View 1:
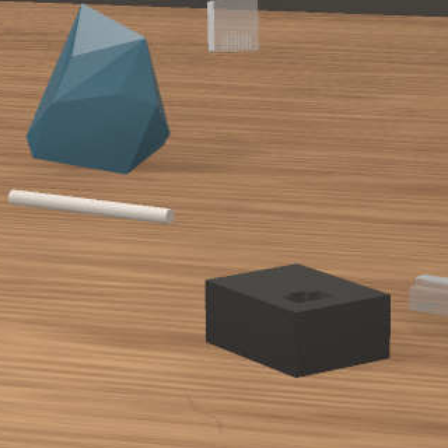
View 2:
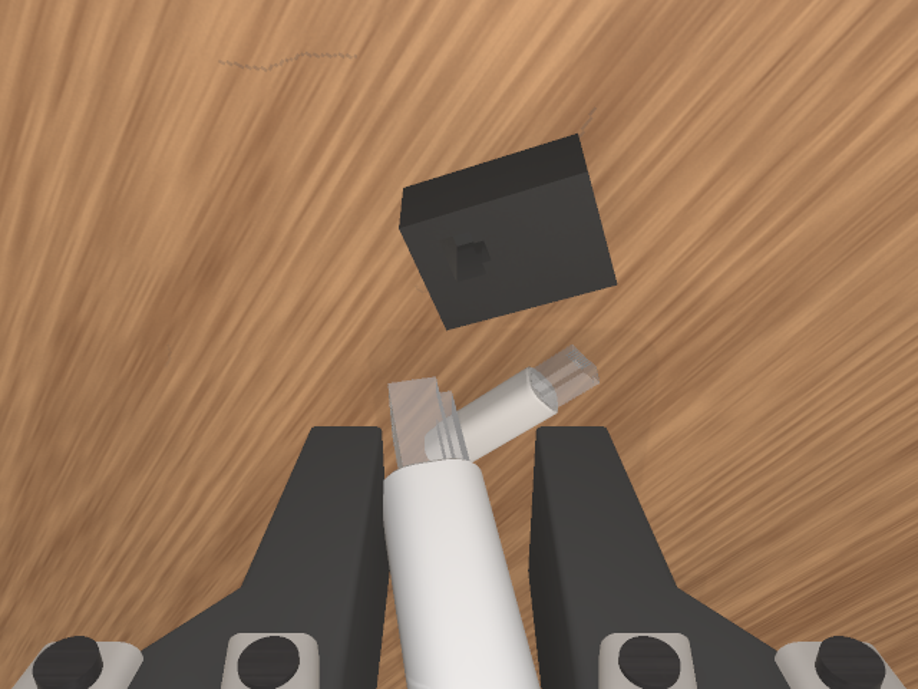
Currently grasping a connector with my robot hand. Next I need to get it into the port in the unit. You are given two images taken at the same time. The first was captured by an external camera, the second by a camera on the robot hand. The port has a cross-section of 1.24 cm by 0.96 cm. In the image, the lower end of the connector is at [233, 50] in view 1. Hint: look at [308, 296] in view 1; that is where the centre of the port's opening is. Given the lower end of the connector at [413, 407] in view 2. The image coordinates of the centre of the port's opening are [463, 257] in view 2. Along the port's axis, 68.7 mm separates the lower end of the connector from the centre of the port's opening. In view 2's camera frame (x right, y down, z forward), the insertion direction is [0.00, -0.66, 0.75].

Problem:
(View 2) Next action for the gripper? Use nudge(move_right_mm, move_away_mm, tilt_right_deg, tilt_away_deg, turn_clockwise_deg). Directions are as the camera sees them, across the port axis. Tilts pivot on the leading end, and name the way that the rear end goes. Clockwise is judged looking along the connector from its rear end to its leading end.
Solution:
nudge(8.1, 21.8, -11, -2, -19)
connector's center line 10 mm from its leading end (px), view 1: [232, 11]
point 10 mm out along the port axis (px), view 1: [308, 260]
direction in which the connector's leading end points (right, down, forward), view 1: [0.02, 1.00, 0.03]
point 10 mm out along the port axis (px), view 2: [463, 283]
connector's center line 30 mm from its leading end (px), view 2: [453, 600]
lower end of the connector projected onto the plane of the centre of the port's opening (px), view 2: [428, 170]
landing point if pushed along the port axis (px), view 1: [236, 310]
